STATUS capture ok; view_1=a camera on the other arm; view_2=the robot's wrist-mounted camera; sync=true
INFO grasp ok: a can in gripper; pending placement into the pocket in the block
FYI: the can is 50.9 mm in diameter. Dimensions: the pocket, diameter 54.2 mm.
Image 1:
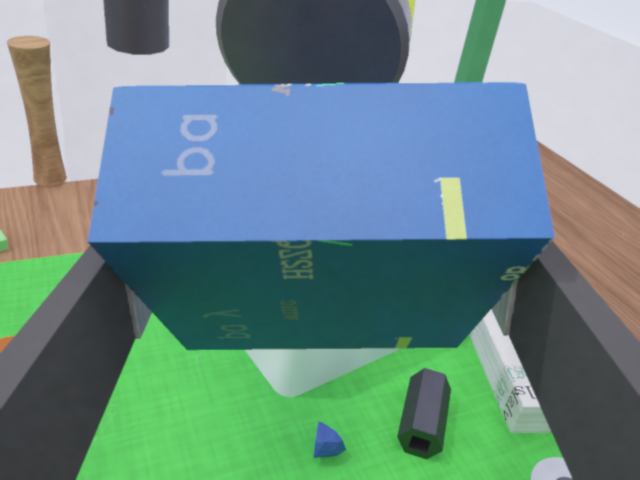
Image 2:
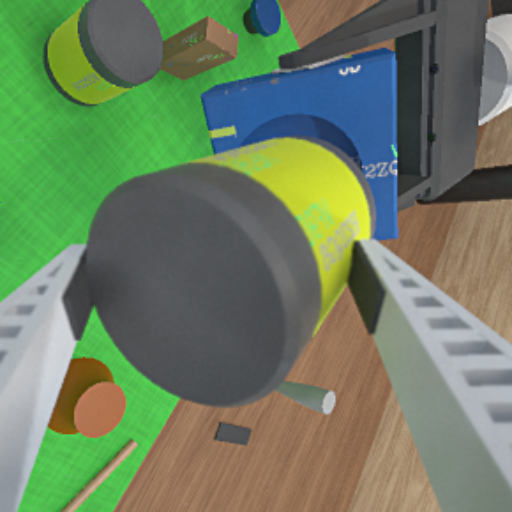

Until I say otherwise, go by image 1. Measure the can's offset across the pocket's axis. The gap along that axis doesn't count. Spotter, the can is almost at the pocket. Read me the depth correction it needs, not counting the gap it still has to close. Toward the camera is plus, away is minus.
-3 mm
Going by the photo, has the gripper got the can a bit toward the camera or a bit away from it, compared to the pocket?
A bit toward the camera, 3 mm.
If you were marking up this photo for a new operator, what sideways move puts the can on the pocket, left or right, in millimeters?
Left, 2 mm
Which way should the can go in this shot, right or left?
It should go left.
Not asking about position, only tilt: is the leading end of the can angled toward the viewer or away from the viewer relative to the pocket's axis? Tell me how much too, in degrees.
toward, 16°
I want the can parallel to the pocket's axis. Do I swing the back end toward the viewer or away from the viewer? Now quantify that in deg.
toward, 16°
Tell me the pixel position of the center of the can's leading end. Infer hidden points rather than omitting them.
(309, 48)
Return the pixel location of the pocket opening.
(301, 189)
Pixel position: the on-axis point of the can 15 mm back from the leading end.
(319, 18)
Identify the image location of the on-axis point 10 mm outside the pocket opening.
(301, 153)
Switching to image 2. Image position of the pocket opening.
(294, 183)
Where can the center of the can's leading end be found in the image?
(296, 216)
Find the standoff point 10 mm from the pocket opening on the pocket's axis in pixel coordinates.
(293, 191)
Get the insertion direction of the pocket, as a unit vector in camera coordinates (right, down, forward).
[0.18, -0.53, 0.83]
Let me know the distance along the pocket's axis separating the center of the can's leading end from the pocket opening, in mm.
40 mm
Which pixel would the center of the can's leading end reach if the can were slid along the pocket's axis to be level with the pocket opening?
(300, 177)
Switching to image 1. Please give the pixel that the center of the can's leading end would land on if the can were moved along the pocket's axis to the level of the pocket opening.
(309, 183)
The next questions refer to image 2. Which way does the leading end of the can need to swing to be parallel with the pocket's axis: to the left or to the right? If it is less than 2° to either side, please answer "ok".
left
